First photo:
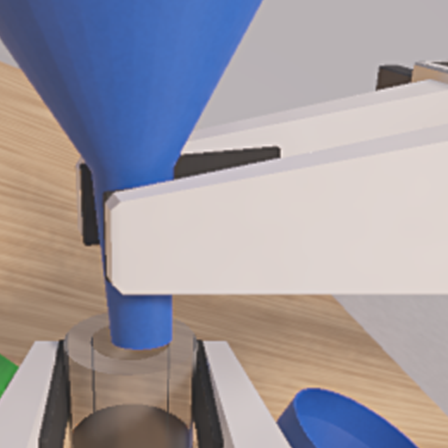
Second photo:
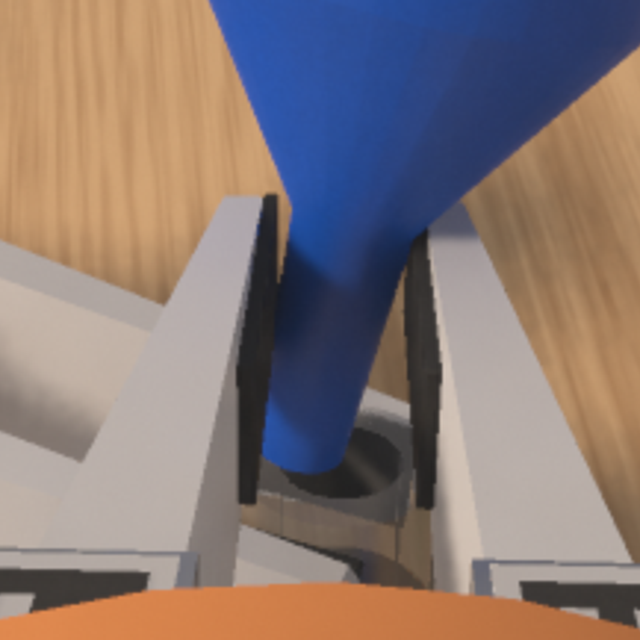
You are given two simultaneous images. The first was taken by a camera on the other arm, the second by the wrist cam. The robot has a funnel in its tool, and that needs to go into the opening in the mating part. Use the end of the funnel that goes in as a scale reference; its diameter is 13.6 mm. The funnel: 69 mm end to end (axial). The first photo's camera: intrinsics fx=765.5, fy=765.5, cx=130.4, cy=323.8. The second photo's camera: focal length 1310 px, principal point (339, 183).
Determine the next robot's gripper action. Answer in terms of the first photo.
Swing the funnel's tail end 2.8° right and 10.8° closer to the camera, pivoting on its tip. Move the funnel 0.0021 m left and 0.0046 m farther from the camera. Then slide it straight in.
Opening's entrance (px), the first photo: (130, 340)
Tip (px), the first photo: (141, 339)
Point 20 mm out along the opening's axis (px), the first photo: (129, 238)
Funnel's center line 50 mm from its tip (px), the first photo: (125, 40)
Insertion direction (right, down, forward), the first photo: [0.01, 0.88, 0.47]
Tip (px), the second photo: (298, 444)
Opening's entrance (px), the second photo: (341, 461)
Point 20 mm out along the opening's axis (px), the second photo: (345, 312)
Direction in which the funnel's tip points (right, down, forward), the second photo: [-0.21, 0.89, 0.39]
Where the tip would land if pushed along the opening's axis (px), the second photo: (298, 463)
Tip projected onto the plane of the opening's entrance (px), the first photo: (141, 352)

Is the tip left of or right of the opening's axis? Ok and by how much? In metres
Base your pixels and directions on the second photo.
Left, 0.0051 m

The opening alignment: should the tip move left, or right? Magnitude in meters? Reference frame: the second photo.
Right, 0.0051 m
